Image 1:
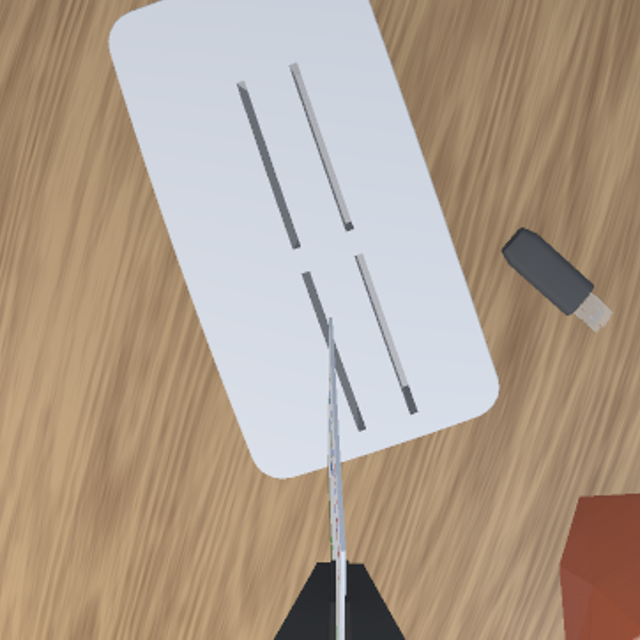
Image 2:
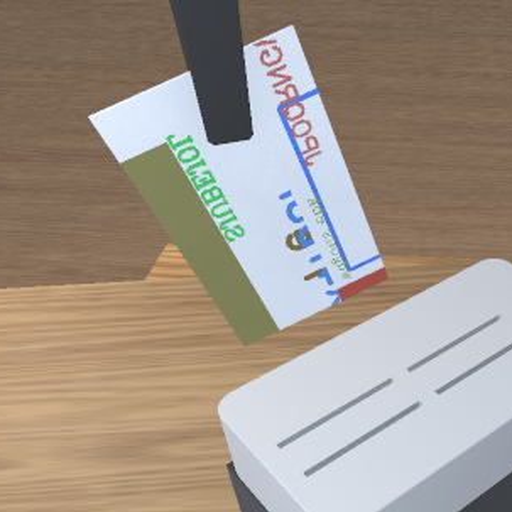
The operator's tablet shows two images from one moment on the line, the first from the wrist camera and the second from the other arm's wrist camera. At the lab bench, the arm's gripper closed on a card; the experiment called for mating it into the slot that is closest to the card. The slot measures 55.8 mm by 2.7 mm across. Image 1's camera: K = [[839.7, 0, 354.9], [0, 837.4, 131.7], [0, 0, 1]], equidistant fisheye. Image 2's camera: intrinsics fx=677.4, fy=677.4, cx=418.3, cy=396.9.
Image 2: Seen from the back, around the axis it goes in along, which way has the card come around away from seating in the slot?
Clockwise

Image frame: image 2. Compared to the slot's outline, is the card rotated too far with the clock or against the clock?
with

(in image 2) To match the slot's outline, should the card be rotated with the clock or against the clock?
against

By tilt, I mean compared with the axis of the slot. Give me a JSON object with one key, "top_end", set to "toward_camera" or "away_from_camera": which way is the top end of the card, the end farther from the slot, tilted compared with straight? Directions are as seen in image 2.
{"top_end": "toward_camera"}

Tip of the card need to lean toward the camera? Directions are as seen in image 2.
Yes

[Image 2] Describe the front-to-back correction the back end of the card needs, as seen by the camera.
Leaning away from the camera

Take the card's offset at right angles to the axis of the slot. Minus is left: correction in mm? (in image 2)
3 mm

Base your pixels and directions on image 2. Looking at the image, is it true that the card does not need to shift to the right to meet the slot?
No

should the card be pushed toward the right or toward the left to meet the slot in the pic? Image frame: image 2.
toward the right

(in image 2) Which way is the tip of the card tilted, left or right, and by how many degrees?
Right, 15 degrees

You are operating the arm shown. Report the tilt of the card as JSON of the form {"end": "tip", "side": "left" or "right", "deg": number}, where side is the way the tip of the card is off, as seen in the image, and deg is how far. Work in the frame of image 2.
{"end": "tip", "side": "right", "deg": 15}

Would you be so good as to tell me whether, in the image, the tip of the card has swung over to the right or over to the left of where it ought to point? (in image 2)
It has swung 15° over to the right.
